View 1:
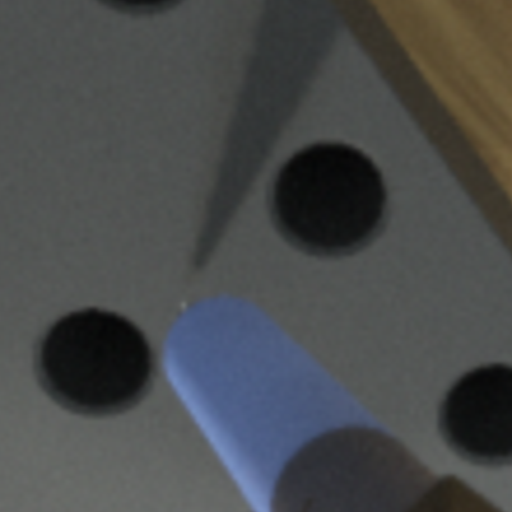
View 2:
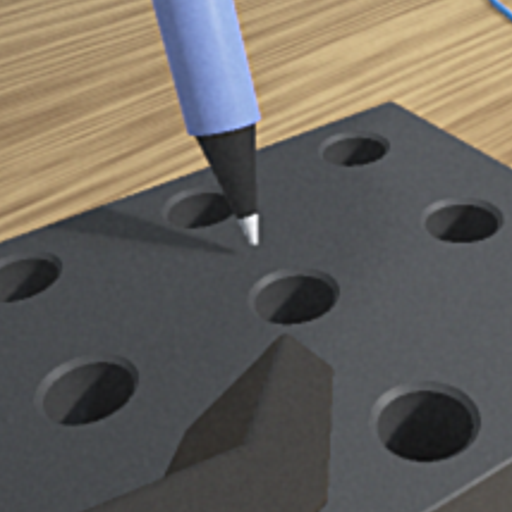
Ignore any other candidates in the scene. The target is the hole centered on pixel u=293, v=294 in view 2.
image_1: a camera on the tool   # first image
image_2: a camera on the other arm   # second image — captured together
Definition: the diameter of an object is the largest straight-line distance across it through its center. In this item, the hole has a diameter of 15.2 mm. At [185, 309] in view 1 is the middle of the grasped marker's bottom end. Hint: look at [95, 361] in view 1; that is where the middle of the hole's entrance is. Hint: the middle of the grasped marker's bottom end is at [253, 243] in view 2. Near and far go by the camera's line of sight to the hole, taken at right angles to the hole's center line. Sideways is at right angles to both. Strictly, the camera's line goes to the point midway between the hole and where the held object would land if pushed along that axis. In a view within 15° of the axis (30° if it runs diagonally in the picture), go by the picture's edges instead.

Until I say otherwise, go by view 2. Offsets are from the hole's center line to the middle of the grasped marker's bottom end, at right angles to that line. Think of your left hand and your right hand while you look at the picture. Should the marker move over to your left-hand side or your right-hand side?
It should move over to the right-hand side.

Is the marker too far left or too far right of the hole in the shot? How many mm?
Left, 6 mm

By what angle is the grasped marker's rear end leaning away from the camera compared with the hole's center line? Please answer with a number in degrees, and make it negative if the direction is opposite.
17.5

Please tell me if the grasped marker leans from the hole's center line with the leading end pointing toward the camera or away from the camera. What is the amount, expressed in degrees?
Toward, 17.5°

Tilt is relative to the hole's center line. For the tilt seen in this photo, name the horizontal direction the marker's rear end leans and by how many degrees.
Left, 4.2°

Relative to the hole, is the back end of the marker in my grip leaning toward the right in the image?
No

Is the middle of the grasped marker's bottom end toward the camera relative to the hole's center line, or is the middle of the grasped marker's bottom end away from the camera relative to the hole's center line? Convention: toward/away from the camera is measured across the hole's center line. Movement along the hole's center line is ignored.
Away
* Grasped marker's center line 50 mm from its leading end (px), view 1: [274, 414]
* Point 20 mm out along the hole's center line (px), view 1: [71, 424]
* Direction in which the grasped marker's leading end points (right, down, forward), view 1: [-0.36, -0.23, 0.90]
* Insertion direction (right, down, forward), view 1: [-0.09, -0.38, 0.92]
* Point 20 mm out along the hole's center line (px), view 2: [280, 205]
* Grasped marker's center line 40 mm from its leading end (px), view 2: [202, 38]
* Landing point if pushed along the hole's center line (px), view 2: [256, 255]
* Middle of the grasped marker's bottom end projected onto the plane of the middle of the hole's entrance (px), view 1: [188, 301]

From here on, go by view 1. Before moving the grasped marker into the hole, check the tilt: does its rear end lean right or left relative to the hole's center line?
Right

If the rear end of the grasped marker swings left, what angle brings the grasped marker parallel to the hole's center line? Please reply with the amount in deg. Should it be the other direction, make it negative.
12.5

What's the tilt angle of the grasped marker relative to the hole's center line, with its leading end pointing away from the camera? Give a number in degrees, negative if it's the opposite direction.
13.0

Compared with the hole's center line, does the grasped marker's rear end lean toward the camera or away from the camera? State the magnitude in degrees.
Toward, 13.0°
